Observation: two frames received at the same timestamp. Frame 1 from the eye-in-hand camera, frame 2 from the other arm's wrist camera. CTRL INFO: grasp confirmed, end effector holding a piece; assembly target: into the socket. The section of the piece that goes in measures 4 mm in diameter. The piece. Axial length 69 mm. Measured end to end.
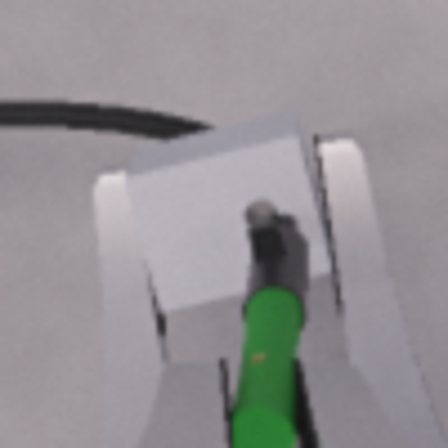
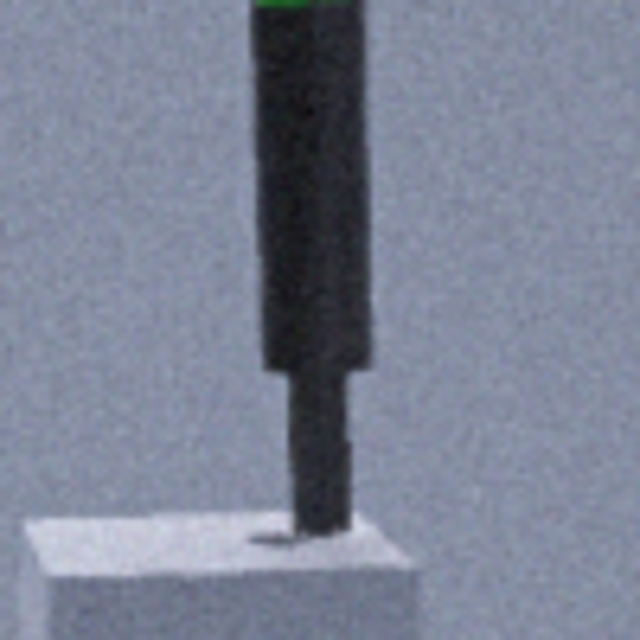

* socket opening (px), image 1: (261, 216)
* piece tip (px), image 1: (283, 227)
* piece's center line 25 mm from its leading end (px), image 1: (277, 288)
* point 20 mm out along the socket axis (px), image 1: (259, 252)
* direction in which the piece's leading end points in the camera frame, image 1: [0.09, -0.29, 0.95]
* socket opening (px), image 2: (278, 539)
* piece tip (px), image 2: (321, 529)
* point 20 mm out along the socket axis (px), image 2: (280, 237)
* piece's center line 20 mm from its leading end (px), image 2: (313, 226)
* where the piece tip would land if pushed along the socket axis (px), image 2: (321, 544)
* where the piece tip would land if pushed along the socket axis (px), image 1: (283, 225)

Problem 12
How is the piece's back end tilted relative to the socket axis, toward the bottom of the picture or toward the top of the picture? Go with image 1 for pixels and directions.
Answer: down

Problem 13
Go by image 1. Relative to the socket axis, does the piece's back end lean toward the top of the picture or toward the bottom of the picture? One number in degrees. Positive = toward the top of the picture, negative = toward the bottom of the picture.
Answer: -4

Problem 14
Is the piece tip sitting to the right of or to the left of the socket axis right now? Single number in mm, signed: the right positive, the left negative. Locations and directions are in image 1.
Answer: 2.9

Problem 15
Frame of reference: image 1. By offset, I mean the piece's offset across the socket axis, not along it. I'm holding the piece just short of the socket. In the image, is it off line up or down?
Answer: down

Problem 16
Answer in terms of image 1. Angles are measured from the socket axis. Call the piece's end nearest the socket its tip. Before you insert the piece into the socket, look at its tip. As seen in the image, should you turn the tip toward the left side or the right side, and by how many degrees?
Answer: The left side, 2 degrees

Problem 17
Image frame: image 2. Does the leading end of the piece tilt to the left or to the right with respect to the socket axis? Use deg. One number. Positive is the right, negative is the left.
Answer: 2

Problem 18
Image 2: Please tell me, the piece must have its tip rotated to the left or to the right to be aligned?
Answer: To the left.
